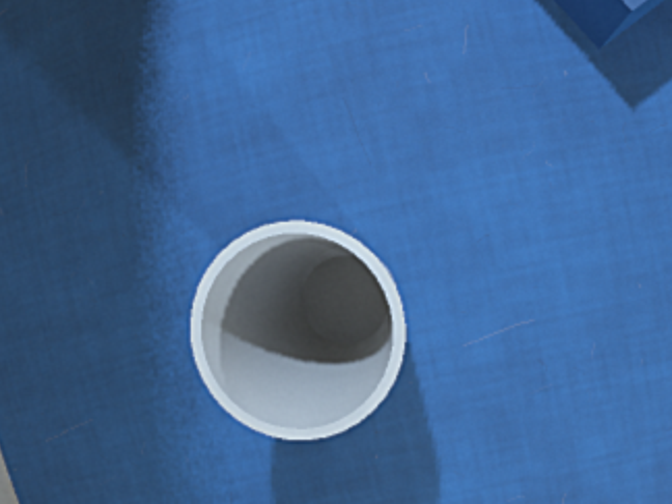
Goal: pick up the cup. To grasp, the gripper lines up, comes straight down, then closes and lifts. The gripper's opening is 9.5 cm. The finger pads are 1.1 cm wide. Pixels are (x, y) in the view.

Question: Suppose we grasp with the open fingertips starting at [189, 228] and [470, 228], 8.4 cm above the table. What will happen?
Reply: It slips out as the fingers close.
